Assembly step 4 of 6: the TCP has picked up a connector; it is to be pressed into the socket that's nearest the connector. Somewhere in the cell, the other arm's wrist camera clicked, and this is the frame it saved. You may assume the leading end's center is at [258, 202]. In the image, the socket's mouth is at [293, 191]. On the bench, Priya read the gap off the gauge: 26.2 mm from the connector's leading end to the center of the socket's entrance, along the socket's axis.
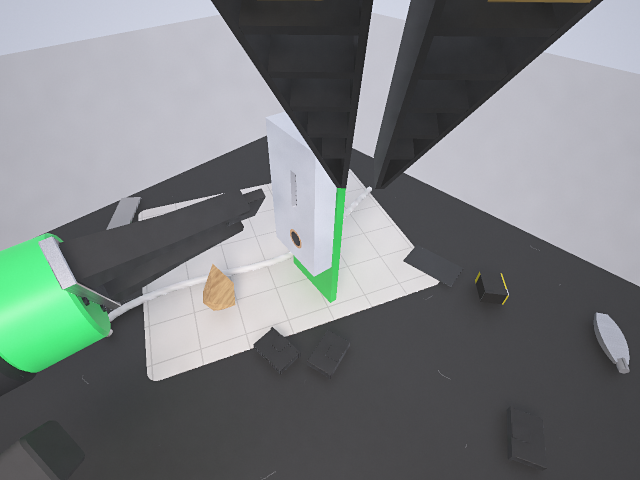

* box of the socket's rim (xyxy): [290, 169, 297, 212]
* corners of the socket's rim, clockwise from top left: [290, 169], [295, 174], [297, 212], [291, 207]
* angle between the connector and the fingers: 6.1°
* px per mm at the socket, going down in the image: 1.4
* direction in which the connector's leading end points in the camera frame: [0.80, -0.36, 0.48]
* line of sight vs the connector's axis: 68.5°
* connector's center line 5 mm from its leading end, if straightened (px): [251, 205]
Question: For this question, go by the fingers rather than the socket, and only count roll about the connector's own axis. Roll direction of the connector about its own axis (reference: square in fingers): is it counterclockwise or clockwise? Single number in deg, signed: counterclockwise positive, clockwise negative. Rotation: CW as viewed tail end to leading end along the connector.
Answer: 0.1
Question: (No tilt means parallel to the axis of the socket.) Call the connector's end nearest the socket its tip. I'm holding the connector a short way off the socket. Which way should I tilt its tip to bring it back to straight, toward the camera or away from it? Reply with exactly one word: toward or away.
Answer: toward
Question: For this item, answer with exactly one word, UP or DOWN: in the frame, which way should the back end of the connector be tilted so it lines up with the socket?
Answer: DOWN
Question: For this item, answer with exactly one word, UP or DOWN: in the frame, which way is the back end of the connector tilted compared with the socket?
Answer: UP
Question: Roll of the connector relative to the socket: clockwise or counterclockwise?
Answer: clockwise
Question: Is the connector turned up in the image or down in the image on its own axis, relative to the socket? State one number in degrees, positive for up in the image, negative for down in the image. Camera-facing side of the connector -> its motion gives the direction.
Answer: -32.3
